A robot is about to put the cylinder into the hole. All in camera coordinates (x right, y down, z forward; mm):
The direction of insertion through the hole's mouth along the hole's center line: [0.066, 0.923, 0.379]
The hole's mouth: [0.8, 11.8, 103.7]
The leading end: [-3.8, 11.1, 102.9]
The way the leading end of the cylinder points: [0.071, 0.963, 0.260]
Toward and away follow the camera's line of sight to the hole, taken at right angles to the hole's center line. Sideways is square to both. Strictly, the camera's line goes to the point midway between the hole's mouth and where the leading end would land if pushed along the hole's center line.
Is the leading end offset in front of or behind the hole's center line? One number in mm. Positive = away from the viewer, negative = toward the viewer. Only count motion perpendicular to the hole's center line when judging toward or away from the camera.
0
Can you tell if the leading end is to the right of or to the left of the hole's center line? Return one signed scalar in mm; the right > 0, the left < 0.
-5
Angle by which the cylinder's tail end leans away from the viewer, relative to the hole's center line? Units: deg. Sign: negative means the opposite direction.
7
